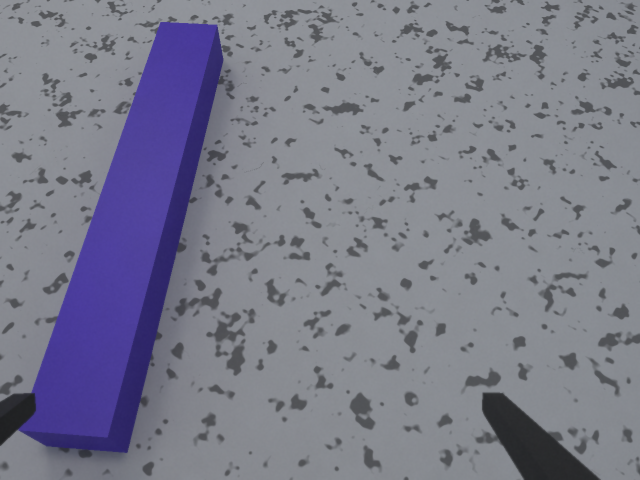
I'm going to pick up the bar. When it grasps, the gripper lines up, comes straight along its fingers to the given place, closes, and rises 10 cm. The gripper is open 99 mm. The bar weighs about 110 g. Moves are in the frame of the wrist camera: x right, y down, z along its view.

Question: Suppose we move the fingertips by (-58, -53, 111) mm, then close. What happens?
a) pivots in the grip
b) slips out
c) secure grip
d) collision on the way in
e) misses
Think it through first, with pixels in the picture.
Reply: Open fingertips: (28, 198) and (267, 198)
Their height above the table: 11 mm
Way in: clear.
The fingers overlap it by 16 mm from their tips.
Width at the pads: 28 mm
Once gripped, the pads press on it about 5° from head-on.
Weight: about 110 g
Center of mass: (147, 198)
The pads can hold that.
Answer: c

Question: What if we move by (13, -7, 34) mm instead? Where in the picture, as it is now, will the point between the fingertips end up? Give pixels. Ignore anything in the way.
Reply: (319, 342)

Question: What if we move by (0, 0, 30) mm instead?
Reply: (270, 370)

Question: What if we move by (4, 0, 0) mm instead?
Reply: (277, 401)

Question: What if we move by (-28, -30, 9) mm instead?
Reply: (145, 263)

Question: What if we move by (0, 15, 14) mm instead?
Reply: (265, 446)

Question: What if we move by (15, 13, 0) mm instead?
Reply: (327, 461)

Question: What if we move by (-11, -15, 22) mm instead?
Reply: (226, 321)

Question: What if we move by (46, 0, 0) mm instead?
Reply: (468, 401)
